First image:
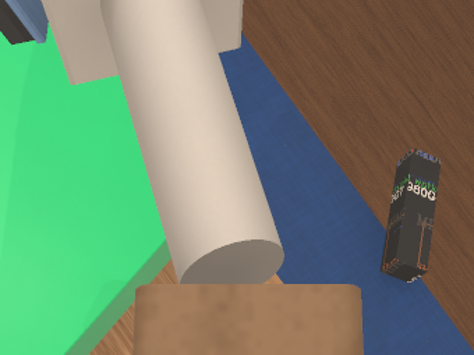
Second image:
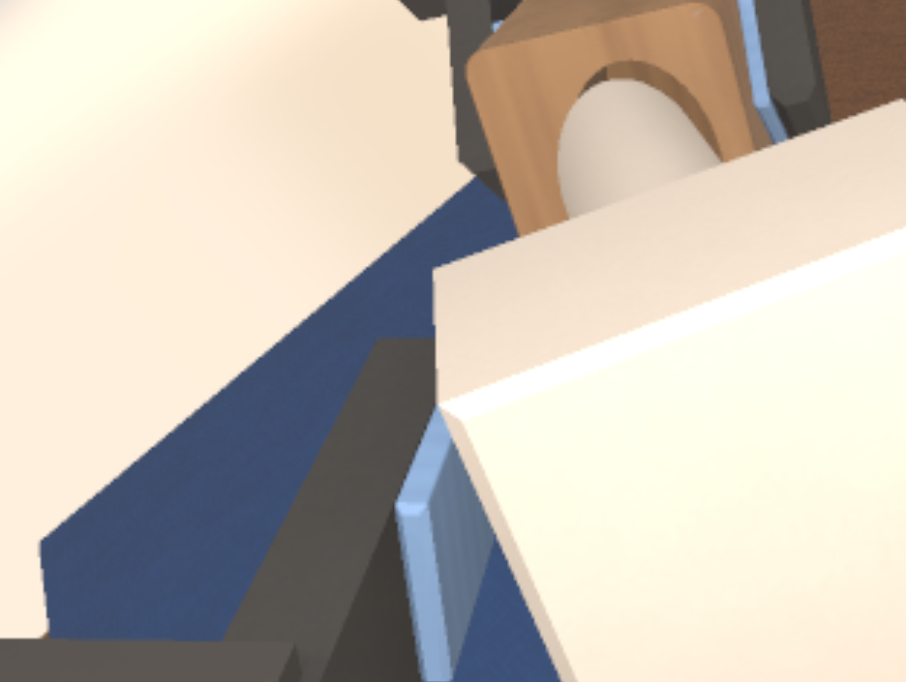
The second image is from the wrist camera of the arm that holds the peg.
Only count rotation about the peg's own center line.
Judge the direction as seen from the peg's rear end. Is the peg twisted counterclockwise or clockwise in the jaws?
counterclockwise
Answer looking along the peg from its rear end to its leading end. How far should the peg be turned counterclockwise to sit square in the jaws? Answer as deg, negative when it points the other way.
-17
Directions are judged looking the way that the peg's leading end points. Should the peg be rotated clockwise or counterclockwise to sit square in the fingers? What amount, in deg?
17 degrees clockwise
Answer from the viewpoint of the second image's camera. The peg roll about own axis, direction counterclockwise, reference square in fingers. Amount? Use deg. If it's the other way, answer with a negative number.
+17
